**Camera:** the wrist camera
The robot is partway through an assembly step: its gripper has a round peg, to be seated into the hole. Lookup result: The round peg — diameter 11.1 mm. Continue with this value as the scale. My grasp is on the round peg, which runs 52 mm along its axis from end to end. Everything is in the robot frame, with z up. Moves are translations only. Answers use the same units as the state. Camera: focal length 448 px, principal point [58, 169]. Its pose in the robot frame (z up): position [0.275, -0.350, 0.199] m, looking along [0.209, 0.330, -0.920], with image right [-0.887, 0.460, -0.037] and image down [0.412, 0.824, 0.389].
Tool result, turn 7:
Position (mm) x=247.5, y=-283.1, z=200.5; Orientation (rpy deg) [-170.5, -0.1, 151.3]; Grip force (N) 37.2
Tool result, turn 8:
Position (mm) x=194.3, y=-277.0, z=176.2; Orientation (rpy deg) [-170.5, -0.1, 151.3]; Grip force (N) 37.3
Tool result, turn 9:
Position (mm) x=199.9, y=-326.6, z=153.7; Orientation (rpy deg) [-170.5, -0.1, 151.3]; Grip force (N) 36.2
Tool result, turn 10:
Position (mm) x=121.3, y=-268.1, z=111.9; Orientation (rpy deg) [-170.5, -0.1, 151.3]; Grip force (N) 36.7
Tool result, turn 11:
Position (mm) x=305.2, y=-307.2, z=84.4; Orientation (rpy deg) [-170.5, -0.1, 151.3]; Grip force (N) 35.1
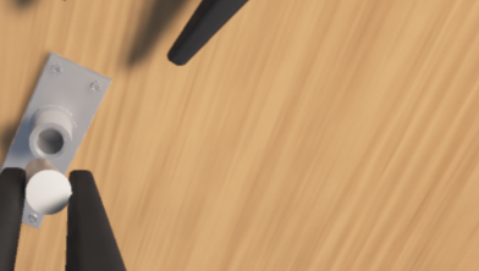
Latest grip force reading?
35.1 N
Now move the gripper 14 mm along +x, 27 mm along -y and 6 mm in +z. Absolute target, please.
x=319.2, y=-334.2, z=90.4
